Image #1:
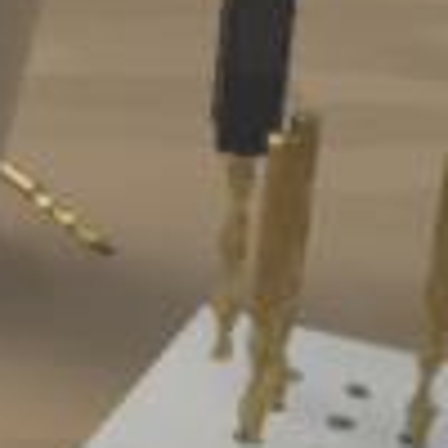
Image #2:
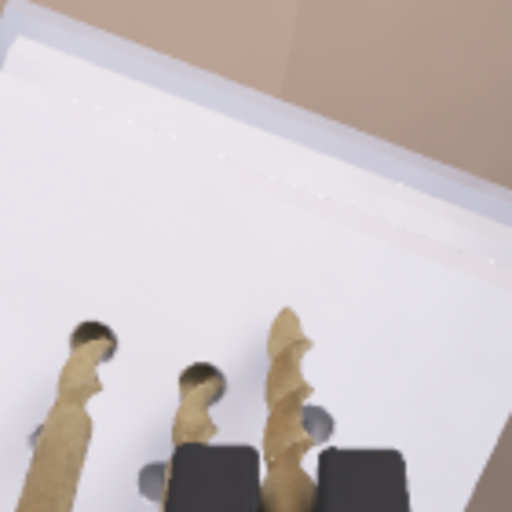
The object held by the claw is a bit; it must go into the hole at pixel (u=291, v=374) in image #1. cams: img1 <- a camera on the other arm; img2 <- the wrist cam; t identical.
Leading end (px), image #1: [220, 357]
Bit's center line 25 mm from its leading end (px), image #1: [240, 179]
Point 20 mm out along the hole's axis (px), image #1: [309, 235]
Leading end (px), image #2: [291, 326]
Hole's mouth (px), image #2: [310, 427]
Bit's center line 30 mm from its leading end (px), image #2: [287, 496]
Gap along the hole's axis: 2.6 mm
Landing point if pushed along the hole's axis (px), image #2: [291, 315]
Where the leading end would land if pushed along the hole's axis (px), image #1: [218, 375]
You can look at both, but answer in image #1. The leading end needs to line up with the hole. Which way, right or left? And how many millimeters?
Right, 9.5 mm
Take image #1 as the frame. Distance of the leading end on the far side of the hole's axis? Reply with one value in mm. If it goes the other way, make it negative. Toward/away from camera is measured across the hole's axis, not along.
-2.9
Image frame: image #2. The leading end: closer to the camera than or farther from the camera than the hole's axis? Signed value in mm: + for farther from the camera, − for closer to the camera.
-9.8
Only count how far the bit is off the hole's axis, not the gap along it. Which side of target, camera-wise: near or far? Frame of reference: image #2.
Near.
